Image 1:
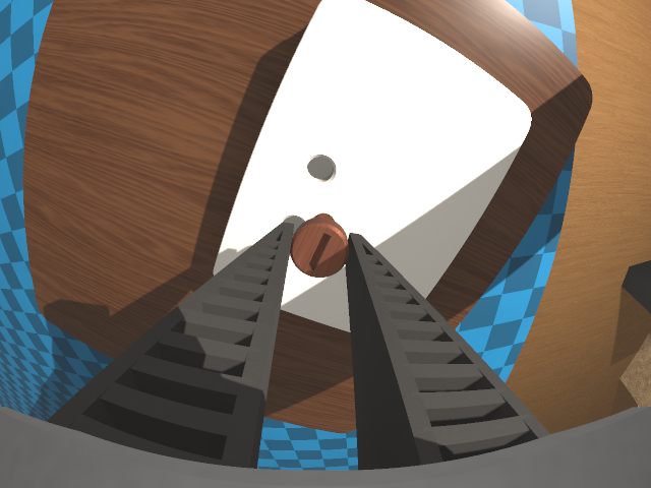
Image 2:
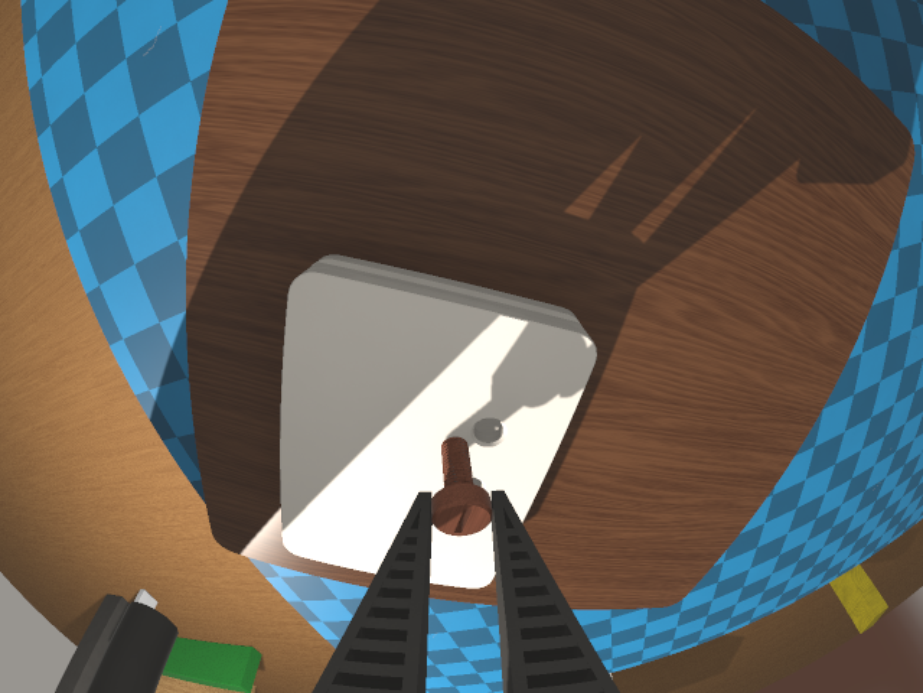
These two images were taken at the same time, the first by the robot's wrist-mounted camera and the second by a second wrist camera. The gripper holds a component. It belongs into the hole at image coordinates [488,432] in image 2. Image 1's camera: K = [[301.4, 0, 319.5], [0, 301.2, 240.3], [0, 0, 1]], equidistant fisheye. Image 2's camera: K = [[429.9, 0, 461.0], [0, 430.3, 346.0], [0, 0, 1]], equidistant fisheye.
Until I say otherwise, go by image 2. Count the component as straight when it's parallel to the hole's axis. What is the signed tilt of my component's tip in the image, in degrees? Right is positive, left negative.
-4°
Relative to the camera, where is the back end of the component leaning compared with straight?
Away from the camera
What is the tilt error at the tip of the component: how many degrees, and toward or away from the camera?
7° toward the camera
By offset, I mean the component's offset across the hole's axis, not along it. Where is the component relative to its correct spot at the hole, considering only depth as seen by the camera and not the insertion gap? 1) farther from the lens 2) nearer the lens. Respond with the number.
1
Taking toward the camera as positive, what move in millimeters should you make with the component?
4.4 mm
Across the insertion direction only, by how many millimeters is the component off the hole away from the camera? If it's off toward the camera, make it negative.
+4.4 mm
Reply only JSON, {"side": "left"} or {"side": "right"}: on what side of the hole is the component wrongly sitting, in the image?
{"side": "left"}
